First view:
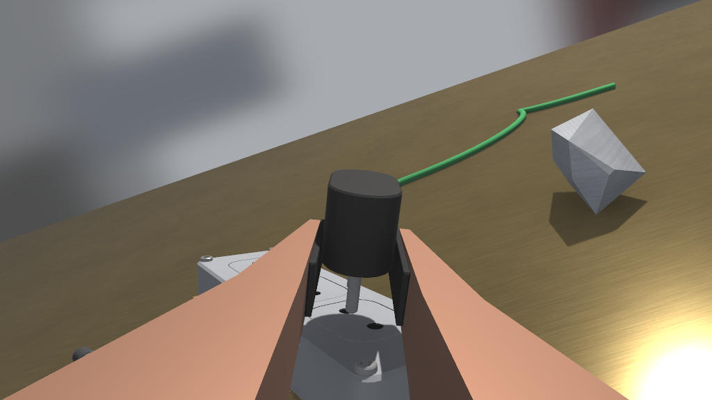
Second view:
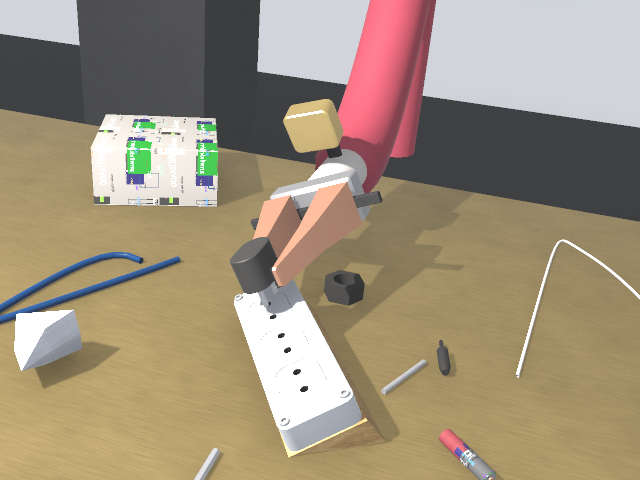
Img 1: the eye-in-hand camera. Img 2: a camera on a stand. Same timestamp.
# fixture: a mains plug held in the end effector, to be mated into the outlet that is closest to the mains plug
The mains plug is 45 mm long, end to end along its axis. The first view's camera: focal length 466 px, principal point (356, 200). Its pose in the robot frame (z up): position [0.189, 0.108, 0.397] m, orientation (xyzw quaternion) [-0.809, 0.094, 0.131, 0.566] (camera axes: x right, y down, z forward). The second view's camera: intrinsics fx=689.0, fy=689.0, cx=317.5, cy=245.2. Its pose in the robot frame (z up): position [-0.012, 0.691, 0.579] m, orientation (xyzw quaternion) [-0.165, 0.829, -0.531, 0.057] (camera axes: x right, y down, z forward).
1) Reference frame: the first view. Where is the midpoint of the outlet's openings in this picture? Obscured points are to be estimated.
(360, 318)
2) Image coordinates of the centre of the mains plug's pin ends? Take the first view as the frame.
(351, 298)
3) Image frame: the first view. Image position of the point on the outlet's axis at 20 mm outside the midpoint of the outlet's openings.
(360, 266)
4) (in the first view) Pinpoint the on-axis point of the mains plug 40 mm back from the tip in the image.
(363, 195)
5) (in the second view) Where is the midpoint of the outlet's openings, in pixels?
(270, 310)
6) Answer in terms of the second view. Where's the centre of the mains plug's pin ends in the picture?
(271, 299)
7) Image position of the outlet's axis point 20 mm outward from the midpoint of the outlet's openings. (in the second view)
(261, 290)
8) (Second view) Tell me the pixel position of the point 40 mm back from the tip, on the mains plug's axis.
(251, 255)
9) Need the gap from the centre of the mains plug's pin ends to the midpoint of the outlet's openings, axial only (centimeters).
0.9 cm
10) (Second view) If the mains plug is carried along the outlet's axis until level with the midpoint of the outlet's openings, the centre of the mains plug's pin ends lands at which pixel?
(275, 307)
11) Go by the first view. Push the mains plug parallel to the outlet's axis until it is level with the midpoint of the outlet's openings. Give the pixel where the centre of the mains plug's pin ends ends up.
(351, 320)
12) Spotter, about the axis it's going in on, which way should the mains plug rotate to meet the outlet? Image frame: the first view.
Counterclockwise
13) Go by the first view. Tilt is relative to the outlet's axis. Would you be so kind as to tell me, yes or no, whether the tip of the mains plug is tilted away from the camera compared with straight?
Yes
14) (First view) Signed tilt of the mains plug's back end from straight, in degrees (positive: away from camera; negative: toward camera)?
-8°
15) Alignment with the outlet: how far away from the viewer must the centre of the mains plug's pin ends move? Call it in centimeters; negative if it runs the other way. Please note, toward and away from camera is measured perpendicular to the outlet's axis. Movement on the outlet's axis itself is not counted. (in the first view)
+0.3
